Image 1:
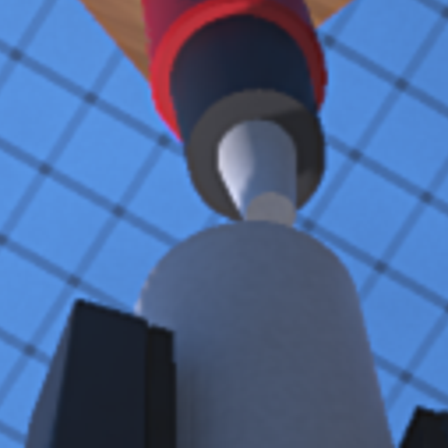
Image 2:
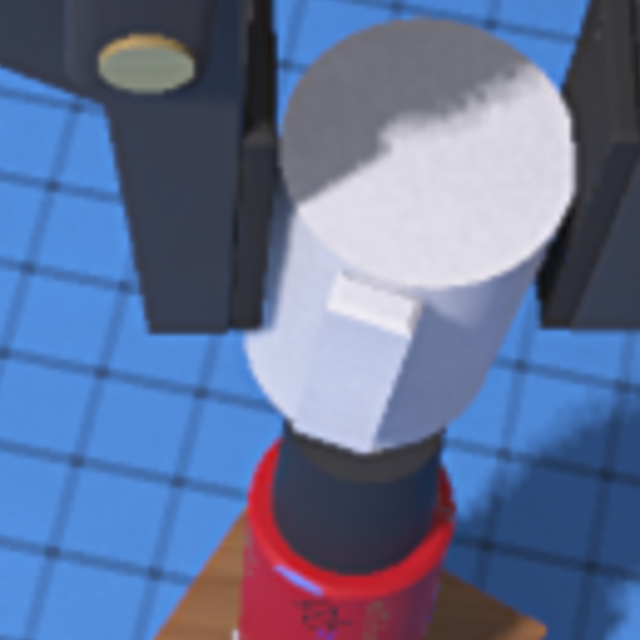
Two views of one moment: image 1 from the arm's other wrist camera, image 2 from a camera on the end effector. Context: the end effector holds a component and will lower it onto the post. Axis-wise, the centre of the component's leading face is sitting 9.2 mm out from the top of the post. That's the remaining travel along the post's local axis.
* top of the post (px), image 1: (270, 216)
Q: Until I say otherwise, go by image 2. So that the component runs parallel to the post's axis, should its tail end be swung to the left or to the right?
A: left
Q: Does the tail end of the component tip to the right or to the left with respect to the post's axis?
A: right
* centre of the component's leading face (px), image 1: (247, 316)
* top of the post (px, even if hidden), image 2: (378, 344)
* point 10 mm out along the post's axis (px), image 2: (389, 275)
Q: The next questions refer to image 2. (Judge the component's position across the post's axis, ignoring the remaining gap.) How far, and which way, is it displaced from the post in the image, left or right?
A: 1 mm left
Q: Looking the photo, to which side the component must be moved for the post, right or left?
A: Right
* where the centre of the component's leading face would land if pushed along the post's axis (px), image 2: (359, 393)
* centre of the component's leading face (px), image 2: (368, 331)
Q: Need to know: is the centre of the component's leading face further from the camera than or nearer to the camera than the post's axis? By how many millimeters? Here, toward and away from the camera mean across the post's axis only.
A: 4 mm nearer
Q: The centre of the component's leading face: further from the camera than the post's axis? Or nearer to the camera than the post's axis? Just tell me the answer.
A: nearer
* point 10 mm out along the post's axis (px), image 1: (285, 279)
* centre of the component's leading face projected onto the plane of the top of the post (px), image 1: (236, 256)
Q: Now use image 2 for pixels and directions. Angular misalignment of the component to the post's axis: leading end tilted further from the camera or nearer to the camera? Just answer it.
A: further
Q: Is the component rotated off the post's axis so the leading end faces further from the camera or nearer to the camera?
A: further
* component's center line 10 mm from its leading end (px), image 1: (260, 409)
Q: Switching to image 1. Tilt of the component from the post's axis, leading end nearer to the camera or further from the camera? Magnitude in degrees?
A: 8° nearer
